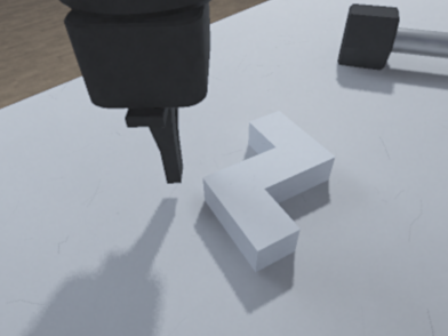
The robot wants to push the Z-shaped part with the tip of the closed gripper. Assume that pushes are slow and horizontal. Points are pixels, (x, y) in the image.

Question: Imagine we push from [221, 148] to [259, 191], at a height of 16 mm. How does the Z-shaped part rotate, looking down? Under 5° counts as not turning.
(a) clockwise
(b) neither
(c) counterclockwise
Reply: c
